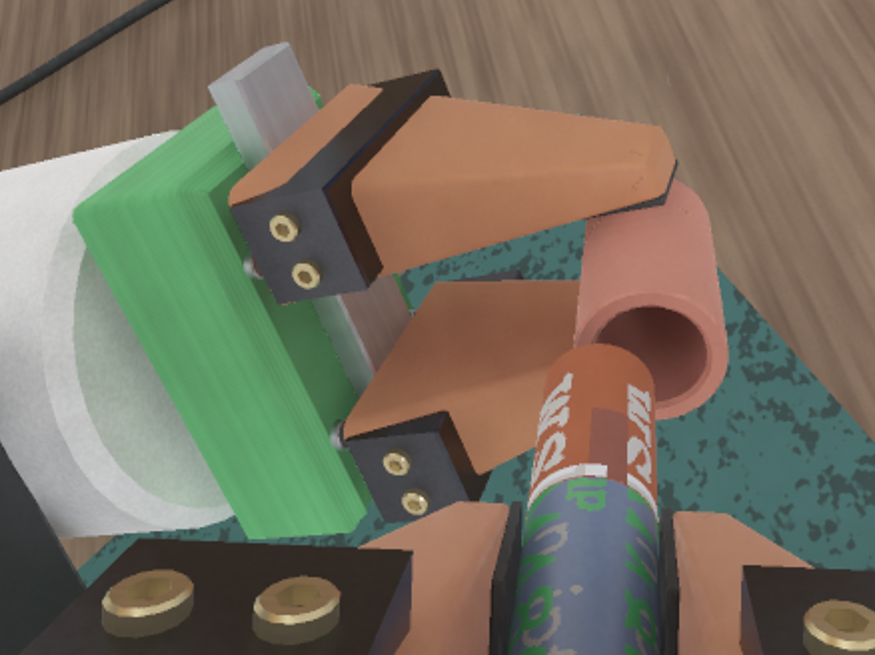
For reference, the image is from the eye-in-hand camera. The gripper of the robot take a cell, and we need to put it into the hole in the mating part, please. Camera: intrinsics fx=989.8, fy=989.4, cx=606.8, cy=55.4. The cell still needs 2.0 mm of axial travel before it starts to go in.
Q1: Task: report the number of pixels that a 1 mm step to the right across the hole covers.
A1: 7.7
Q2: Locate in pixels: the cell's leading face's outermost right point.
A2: (654, 390)
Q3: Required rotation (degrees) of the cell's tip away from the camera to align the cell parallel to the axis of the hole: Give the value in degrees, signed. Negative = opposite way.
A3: 0
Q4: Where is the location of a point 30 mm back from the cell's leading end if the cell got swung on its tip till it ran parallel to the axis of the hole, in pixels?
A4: (588, 579)
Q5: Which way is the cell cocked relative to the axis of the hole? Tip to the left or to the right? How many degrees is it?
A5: 0°
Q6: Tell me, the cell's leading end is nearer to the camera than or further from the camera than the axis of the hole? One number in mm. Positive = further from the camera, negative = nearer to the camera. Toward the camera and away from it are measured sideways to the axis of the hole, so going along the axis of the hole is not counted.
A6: 3
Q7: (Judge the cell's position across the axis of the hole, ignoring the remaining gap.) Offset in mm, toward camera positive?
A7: -3 mm
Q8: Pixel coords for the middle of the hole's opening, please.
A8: (650, 358)
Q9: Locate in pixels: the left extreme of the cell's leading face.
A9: (544, 387)
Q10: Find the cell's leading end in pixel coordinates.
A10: (599, 388)
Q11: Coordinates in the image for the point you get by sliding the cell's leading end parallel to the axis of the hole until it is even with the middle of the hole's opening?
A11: (599, 379)
